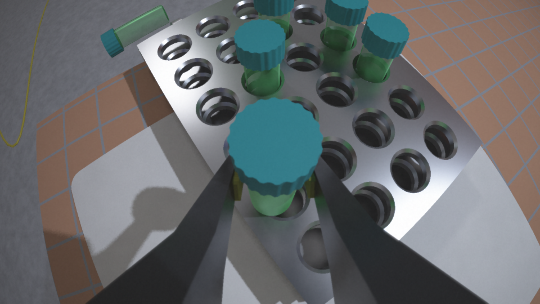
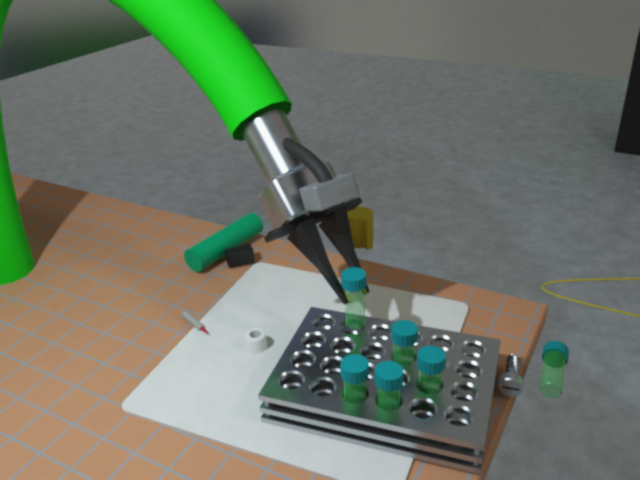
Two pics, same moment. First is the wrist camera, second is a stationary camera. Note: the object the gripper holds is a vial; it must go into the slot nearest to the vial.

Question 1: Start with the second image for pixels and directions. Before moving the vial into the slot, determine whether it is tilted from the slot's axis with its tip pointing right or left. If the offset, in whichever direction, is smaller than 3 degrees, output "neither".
neither
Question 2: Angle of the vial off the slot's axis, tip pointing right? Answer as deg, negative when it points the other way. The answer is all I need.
2
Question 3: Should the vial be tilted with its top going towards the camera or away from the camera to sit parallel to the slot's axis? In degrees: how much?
away, 1 degree
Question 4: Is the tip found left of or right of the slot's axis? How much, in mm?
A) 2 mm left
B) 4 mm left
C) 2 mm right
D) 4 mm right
D
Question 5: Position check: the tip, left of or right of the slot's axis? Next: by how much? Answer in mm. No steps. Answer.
right, 4 mm
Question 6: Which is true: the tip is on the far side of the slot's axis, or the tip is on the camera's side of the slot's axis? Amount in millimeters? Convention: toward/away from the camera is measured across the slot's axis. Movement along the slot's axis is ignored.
far side, 4 mm
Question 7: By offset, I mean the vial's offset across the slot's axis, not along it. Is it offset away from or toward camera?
Away
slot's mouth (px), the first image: [284, 194]
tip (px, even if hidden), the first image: [271, 195]
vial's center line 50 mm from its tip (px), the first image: [274, 154]
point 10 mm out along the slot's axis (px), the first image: [284, 189]
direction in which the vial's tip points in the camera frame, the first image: [-0.01, 0.39, 0.92]
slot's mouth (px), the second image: [351, 326]
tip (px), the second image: [355, 324]
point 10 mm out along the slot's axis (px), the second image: [351, 318]
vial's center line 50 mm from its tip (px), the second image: [354, 283]
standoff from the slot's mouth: 0 mm
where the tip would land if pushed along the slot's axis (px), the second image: [355, 324]
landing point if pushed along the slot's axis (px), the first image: [271, 195]
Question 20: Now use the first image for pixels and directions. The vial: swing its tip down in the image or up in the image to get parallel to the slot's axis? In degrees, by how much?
0 degrees
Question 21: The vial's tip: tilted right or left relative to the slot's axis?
left
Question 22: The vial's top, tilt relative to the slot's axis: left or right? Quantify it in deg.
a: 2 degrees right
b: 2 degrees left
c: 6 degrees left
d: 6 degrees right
a
